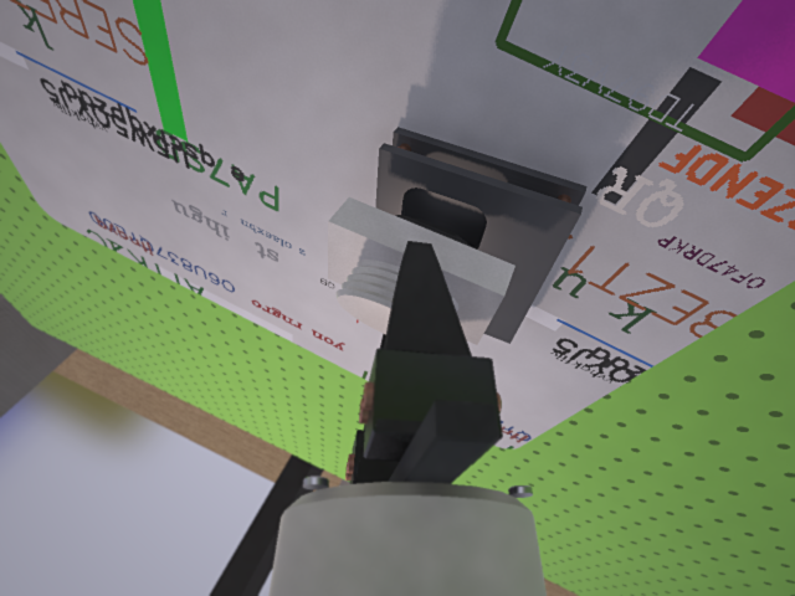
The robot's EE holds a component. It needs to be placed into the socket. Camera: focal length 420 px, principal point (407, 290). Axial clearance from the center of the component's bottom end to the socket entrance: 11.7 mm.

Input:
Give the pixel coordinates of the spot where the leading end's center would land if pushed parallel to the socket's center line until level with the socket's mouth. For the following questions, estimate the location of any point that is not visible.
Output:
(445, 218)
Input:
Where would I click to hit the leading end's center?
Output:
(435, 236)
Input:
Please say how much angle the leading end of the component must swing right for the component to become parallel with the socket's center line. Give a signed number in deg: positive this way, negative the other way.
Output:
-1
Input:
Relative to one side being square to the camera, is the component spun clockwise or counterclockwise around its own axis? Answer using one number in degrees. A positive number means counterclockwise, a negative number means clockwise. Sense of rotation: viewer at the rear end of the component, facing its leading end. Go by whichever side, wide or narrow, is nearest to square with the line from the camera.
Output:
10
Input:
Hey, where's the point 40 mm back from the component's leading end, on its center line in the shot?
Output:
(389, 316)
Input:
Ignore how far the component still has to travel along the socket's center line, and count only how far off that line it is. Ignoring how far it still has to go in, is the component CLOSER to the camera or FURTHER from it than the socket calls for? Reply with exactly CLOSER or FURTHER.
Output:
CLOSER
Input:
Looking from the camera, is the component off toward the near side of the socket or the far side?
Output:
Near side
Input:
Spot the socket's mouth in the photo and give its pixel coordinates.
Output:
(441, 221)
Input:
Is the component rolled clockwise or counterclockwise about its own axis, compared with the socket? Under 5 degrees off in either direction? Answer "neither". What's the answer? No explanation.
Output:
neither
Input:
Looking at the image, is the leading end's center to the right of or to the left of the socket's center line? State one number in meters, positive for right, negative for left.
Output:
0.001
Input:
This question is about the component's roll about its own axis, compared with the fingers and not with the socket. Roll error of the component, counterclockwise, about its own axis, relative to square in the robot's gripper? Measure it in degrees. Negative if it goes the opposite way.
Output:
2
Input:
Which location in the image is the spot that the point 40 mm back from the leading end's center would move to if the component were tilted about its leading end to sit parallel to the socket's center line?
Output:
(391, 316)
